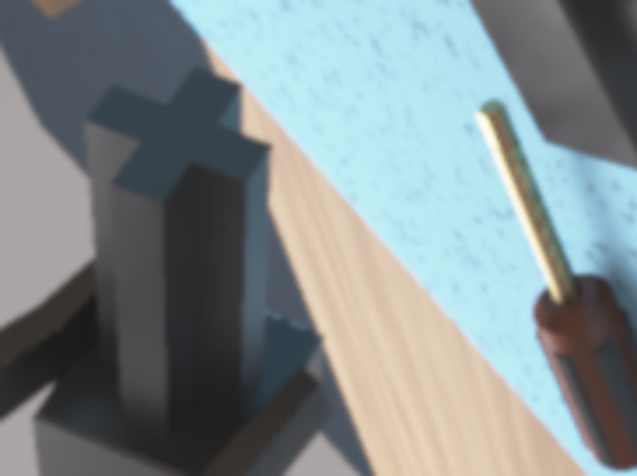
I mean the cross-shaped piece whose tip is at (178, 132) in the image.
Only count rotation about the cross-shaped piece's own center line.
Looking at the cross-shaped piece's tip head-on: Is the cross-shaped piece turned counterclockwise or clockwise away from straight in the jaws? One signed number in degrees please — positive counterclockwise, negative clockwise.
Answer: 19.7
